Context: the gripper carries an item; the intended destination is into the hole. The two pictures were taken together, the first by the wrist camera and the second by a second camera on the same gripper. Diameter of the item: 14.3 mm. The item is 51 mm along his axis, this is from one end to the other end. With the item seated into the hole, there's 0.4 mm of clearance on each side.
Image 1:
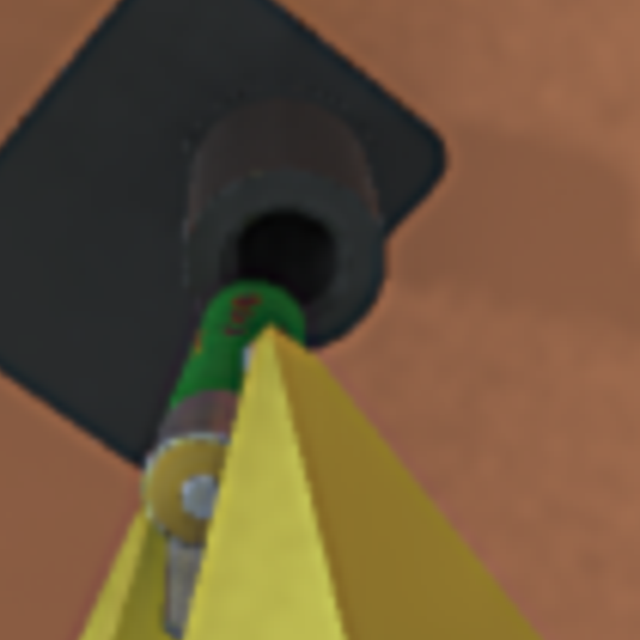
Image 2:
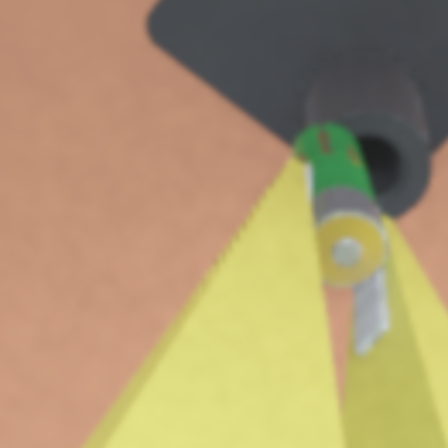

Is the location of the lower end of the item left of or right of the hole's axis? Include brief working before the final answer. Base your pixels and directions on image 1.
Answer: Tip at [254, 329], hole at [285, 265]
Gap along the axis ≈ 1.1 mm
Pushed straight in, it lands at [254, 326]
Its miss has a component of 33.9 px left
Scale that way ≈ 7.16 px/mm
Offset = 33.9 / 7.16 = 4.7 mm
Answer: left
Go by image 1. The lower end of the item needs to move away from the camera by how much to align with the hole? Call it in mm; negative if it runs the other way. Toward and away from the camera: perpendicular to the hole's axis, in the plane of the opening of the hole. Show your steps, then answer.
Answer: Image 1: tip at [254, 329], hole at [285, 265]
Image 2: tip at [325, 154], hole at [368, 170]
Let g be the gap along the axis, d the offset away from image 1's camera, and s the offset to the right in image 1
s ≈ -4.7 mm
In image 1 it looks 8.6 mm out along the axis: 0.4 g + 0.92 d + 0.02 s = 8.6
In image 2 it looks -4.0 mm out along the axis: 0.45 g - 0.03 d + 0.89 s = -4.0
Solving: g = 1.0 mm, d = 9.0 mm
Answer: -9.0
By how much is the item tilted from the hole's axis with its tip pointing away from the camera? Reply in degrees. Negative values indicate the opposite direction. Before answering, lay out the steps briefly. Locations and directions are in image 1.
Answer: If it were straight, the item would be seen about 26° from end-on
It's seen about 22° from end-on
Its tail end leans 26 - 22 = 4° toward the camera, so its tip points away from the camera
Answer: 4
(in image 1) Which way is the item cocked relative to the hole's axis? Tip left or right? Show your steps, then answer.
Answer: Tip at [254, 329]
50 mm back along its center line: [204, 494]
If it were straight, that would be at [259, 526]
The difference has a component of 52.7 px left
At about 9.08 px/mm, that's 52.7 / 9.08 = 5.8 mm
Its tail end leans asin(5.8 / 50) = 7° that way, so its tip points right
Answer: right
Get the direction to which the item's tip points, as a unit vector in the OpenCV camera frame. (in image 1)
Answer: [0.12, -0.28, 0.95]
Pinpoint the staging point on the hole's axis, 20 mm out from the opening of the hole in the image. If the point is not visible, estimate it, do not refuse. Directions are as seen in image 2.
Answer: [371, 216]
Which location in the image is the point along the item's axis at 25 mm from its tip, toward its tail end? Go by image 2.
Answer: [334, 197]
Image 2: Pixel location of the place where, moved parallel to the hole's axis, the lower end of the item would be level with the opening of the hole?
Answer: [325, 152]
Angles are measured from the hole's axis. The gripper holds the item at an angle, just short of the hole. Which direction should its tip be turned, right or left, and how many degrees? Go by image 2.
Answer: Right, 5 degrees
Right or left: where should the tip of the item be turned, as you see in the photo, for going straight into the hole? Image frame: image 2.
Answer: right
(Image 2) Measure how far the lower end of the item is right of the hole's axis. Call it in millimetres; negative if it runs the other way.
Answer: -9.1
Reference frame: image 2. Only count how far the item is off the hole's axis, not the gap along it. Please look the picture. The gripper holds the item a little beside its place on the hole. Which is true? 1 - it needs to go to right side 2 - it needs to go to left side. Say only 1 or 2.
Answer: 1
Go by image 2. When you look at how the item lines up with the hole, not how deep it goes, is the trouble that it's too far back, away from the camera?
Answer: No
